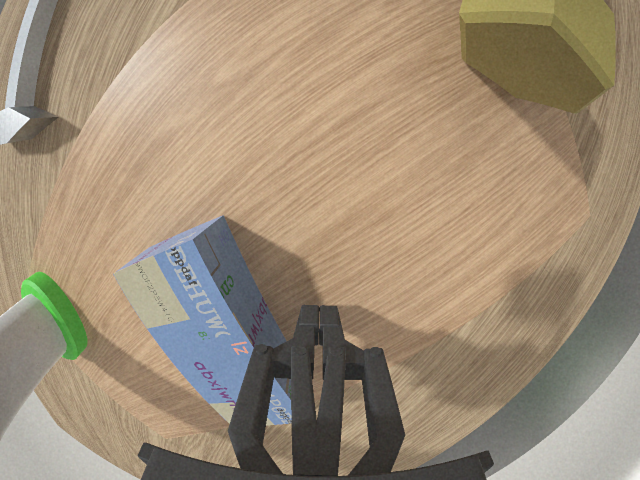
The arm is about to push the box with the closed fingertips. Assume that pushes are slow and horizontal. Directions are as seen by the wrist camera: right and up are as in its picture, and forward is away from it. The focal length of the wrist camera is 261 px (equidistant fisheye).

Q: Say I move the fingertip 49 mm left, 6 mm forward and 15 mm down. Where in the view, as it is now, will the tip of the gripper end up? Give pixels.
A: (231, 335)

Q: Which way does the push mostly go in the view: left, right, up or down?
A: left

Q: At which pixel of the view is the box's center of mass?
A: (223, 342)

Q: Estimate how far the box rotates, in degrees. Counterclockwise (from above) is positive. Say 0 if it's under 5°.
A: 0
